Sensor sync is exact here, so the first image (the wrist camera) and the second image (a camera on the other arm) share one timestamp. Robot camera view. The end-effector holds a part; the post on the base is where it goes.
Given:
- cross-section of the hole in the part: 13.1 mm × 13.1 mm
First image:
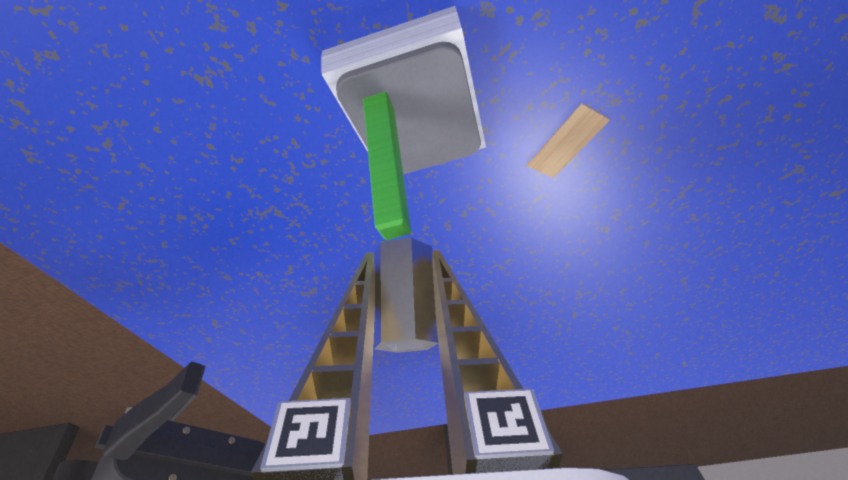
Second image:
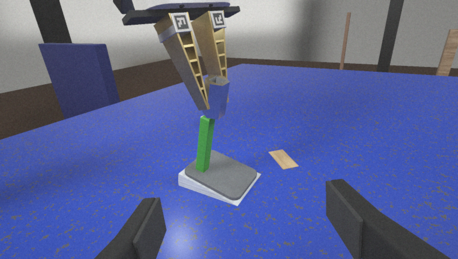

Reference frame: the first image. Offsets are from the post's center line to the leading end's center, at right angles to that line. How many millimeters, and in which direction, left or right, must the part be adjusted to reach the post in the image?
2.7 mm, left

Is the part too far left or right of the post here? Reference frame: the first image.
right

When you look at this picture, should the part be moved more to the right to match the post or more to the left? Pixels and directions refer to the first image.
left

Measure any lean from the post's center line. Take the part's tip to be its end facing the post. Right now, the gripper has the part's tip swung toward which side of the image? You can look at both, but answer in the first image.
Right

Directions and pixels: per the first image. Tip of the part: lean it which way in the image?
Left

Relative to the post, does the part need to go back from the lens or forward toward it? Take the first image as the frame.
Forward toward the lens, 5.3 mm.

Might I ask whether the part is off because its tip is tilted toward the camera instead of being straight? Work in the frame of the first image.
Yes
